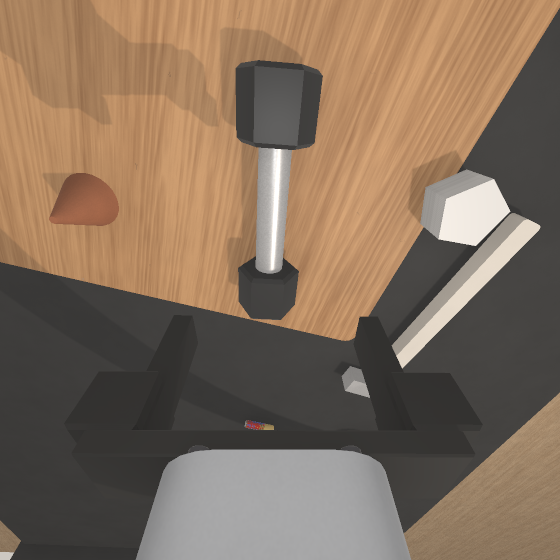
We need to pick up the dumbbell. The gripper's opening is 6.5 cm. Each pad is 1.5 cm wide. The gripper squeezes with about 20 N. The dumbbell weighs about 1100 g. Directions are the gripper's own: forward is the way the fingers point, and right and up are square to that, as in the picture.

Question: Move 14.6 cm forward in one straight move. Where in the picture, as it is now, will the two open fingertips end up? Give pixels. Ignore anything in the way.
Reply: [238, 211] and [315, 211]

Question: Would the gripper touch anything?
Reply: No.

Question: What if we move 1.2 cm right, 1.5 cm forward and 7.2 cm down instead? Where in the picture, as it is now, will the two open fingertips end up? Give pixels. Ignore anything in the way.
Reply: [240, 403] and [349, 403]

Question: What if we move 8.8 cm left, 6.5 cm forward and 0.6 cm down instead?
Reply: [79, 262] and [186, 263]

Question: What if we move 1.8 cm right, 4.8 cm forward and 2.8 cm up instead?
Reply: [248, 220] and [378, 222]

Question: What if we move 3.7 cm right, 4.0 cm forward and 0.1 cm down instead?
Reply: [286, 279] and [408, 280]
